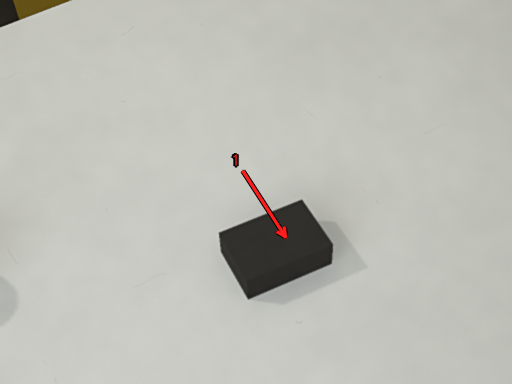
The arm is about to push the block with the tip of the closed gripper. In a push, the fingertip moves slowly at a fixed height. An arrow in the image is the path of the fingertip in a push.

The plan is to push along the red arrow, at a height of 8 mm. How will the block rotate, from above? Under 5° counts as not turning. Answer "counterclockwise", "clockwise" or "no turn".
clockwise
